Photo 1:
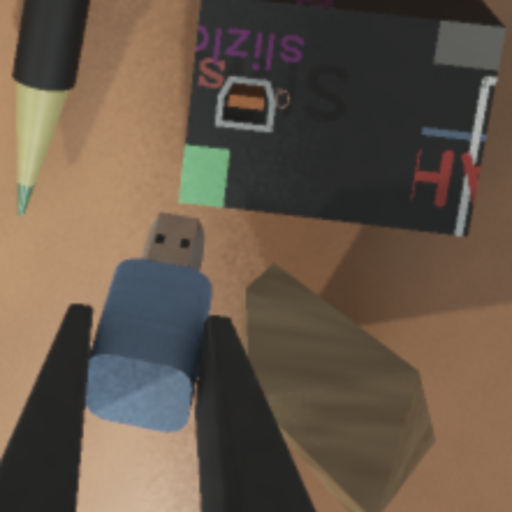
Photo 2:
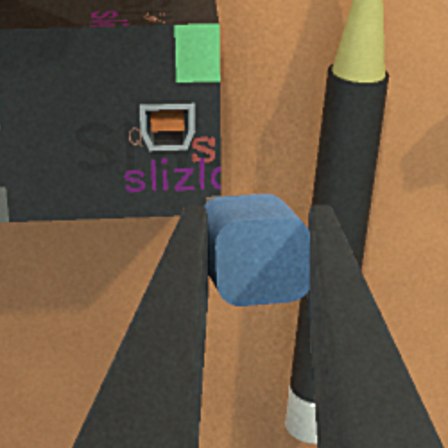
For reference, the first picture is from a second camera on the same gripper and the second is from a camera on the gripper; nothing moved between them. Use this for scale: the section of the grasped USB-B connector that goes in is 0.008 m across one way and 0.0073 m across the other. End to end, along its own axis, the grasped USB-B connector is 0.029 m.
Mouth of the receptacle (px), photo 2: (167, 127)
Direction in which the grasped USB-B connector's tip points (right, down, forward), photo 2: [-0.17, -0.15, 0.97]
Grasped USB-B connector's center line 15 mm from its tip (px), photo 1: (158, 309)
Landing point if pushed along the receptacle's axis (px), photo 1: (189, 120)
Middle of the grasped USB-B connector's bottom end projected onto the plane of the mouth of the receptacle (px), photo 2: (218, 104)

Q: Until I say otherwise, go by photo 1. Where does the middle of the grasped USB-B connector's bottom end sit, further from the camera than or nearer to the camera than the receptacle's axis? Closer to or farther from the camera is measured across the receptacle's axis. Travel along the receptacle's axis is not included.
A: Further

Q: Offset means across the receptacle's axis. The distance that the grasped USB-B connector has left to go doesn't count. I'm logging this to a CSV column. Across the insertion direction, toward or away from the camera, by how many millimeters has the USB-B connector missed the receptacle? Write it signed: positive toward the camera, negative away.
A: -3.7

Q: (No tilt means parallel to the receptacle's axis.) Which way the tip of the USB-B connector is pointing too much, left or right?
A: It points too much to the right.
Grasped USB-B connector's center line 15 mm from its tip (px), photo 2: (247, 238)
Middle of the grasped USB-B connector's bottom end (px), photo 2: (232, 217)

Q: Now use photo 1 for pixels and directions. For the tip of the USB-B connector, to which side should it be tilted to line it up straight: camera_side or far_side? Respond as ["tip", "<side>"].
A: ["tip", "far_side"]

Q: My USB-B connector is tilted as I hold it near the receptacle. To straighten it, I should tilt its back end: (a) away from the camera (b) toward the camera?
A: b
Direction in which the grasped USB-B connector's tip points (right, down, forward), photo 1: [0.20, -0.49, 0.85]
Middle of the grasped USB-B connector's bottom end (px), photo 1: (177, 233)
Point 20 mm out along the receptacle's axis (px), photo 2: (168, 173)
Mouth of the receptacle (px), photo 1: (246, 103)

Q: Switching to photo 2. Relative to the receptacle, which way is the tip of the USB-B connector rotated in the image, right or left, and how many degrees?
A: Left, 6 degrees

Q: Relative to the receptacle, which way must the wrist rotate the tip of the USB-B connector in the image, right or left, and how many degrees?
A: Right, 6 degrees

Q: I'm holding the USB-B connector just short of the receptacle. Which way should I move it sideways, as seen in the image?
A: Left.

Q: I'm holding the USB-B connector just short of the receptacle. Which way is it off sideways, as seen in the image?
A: Right.
